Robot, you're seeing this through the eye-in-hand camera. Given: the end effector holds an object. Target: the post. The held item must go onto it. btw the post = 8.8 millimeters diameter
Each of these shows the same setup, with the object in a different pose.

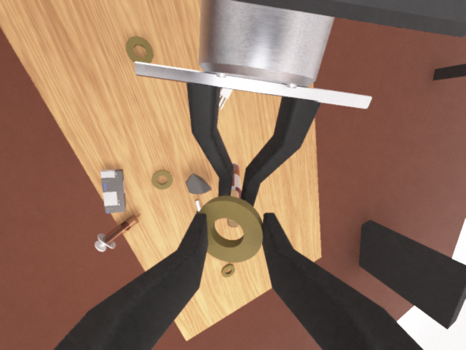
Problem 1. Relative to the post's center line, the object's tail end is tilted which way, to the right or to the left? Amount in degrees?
13 degrees left
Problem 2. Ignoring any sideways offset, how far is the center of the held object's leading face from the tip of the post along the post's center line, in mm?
4.7 mm

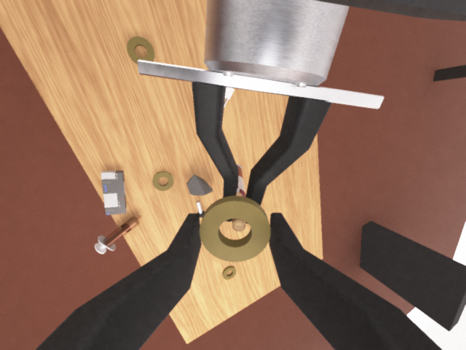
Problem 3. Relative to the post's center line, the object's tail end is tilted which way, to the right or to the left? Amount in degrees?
0 degrees
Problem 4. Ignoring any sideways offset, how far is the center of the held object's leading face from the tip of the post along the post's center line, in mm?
0.6 mm

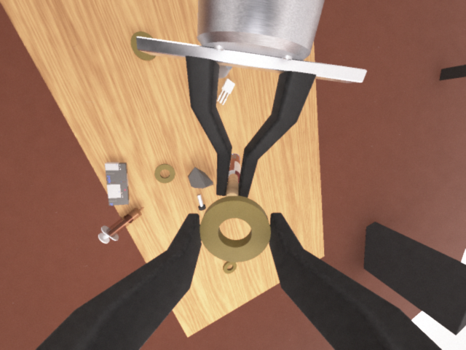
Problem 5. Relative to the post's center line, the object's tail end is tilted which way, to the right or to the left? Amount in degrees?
1 degree left
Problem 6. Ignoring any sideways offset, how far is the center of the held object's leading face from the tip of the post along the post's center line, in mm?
11.1 mm

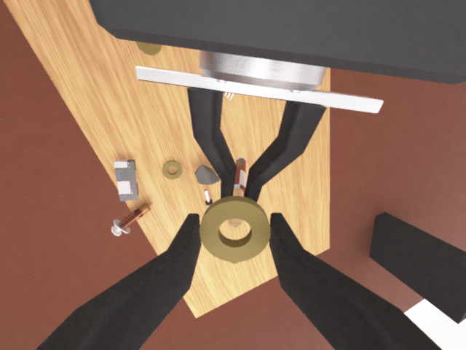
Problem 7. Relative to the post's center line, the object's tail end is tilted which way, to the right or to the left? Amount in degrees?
3 degrees right
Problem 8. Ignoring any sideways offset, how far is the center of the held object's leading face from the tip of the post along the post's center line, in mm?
6.9 mm
